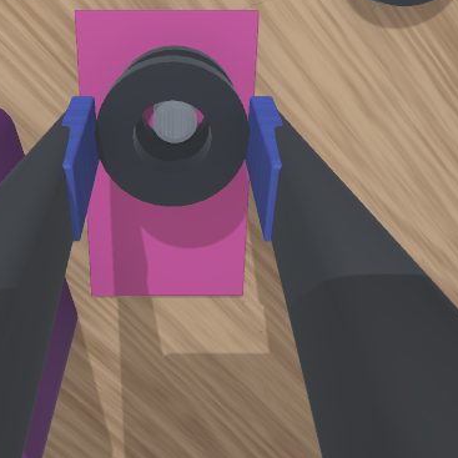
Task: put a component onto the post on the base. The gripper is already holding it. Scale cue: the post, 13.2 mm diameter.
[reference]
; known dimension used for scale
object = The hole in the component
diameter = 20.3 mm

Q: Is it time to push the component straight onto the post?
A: Yes. It's lined up and straight, so guide it straight on.
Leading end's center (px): x=172, y=127
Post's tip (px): x=175, y=123
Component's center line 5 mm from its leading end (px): x=172, y=134
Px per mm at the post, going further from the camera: 3.3
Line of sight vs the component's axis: 19.5°
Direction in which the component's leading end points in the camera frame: [0.00, -0.36, 0.93]
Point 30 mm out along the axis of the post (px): x=176, y=161
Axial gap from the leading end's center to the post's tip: 9 mm
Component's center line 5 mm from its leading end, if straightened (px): x=172, y=133
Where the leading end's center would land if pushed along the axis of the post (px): x=172, y=118
